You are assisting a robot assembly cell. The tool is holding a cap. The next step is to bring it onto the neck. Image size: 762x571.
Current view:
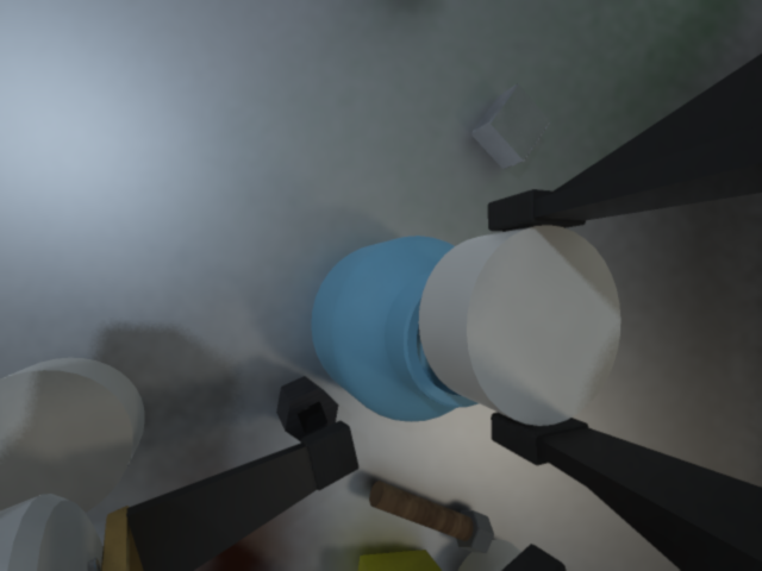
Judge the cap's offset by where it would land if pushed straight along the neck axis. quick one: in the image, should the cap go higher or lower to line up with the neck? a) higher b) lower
b
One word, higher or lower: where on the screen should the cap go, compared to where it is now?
lower
